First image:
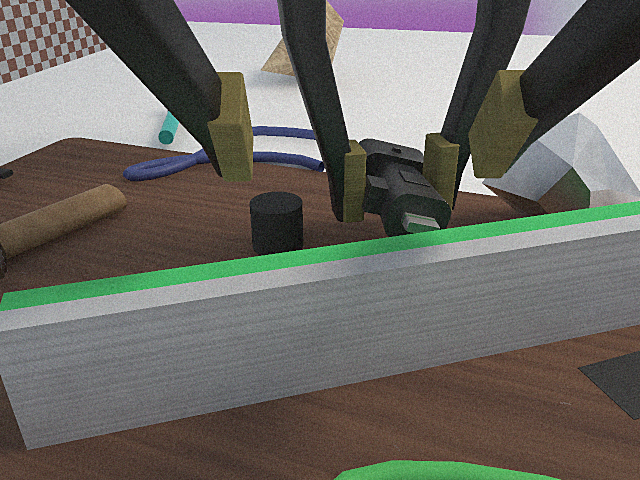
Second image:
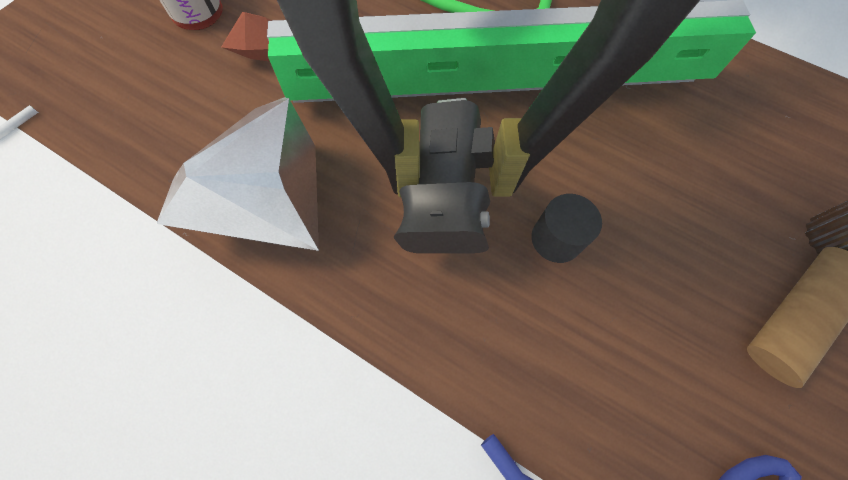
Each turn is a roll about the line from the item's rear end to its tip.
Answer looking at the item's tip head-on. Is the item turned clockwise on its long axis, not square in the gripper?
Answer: yes
